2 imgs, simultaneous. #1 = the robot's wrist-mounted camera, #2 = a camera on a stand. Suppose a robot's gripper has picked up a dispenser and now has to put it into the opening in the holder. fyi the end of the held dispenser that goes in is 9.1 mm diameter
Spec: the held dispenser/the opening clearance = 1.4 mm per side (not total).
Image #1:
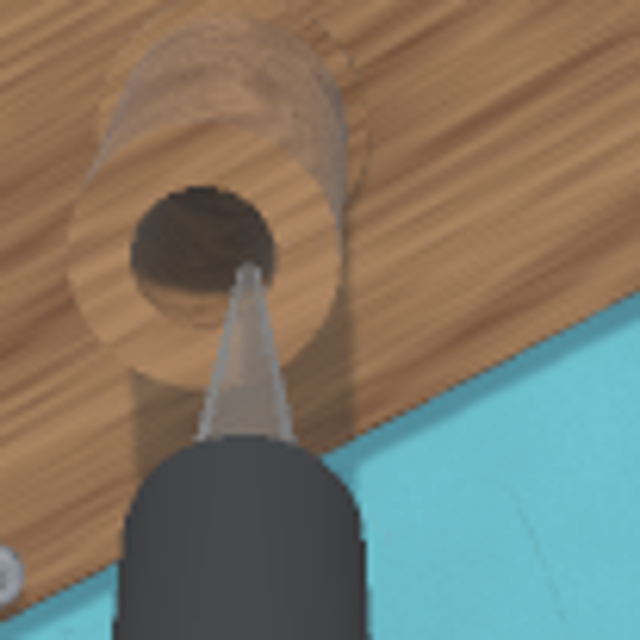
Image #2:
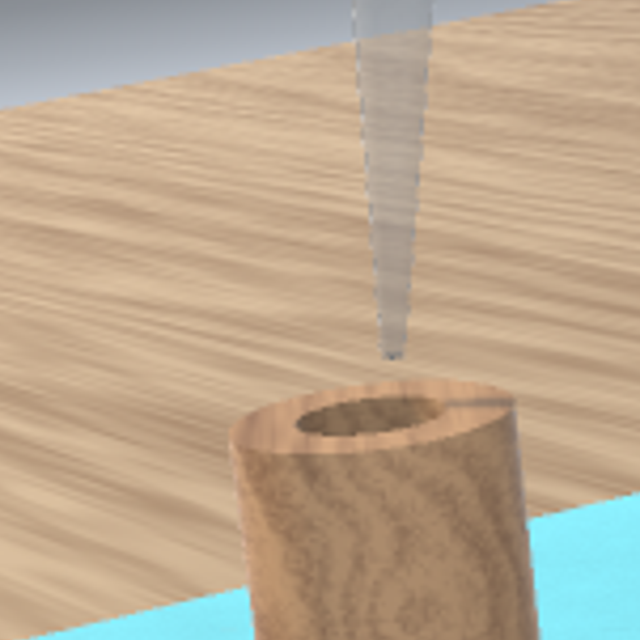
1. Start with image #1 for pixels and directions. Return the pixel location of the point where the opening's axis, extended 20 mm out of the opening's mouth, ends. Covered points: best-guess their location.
x=187, y=329
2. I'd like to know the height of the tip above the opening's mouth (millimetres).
3.7 mm
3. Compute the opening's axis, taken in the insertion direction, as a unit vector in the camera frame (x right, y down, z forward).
[0.04, -0.38, 0.93]
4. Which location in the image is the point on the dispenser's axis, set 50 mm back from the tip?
x=243, y=568
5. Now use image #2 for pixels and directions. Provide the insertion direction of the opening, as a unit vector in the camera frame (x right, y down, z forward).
[0.12, 0.96, 0.26]
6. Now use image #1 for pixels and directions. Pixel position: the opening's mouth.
x=203, y=258
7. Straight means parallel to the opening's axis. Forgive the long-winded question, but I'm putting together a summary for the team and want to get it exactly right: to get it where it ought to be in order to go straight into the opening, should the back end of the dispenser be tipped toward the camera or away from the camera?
Toward
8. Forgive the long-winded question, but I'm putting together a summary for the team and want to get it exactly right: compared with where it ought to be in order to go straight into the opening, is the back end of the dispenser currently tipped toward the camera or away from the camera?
Away
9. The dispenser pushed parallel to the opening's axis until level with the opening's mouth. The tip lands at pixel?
x=250, y=262
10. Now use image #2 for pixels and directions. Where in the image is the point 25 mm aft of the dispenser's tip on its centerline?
x=392, y=31
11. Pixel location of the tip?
x=392, y=356
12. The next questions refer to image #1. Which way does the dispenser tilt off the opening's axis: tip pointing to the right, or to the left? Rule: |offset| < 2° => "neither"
Left
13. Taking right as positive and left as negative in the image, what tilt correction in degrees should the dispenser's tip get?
3°
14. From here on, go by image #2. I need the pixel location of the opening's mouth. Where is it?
x=371, y=415
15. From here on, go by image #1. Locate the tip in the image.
x=248, y=275
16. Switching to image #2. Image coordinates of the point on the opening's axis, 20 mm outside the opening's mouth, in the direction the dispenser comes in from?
x=340, y=157
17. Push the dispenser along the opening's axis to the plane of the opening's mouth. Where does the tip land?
x=398, y=403
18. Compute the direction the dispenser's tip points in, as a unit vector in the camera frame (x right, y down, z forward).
[0.01, 0.96, 0.28]
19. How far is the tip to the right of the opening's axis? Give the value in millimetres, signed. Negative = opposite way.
2.2
